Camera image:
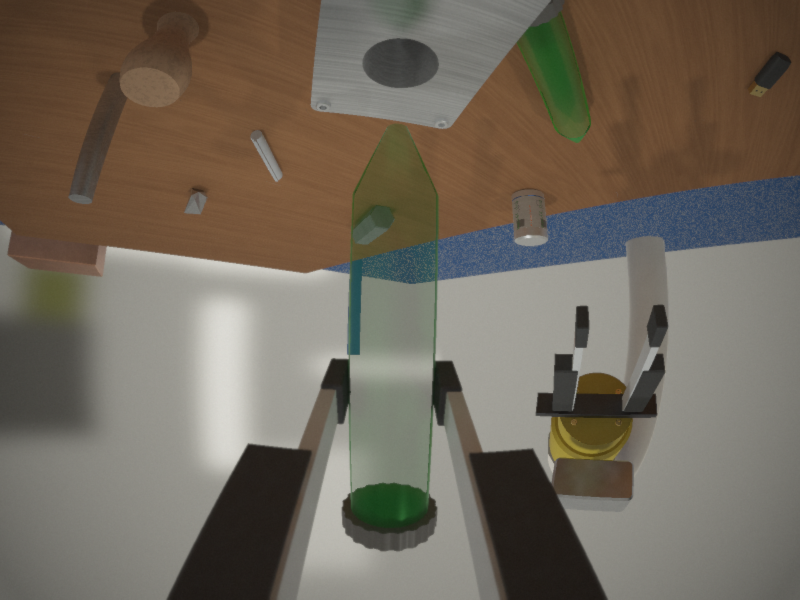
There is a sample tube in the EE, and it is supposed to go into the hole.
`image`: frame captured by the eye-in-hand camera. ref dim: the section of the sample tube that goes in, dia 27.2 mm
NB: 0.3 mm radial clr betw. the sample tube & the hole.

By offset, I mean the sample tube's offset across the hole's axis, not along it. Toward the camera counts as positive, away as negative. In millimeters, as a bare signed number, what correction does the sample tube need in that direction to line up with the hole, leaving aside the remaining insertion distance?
3.5

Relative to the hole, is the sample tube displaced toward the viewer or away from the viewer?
Away from the viewer

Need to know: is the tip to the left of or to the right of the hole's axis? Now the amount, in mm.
left, 0.5 mm

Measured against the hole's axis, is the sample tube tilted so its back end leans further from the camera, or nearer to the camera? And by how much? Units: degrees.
further, 6.8°

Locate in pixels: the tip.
[397, 128]

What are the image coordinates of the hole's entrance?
[400, 64]

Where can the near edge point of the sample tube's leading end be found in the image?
[397, 123]

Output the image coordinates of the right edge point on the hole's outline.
[438, 66]

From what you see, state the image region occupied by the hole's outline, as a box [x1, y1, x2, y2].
[362, 38, 438, 88]

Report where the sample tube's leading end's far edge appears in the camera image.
[397, 132]

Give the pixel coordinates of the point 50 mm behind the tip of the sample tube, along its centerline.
[393, 275]

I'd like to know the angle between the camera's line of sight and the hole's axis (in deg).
45.5°

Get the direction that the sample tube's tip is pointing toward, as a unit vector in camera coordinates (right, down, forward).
[0.02, -1.00, -0.01]

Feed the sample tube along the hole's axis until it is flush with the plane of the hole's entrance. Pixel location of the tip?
[398, 71]
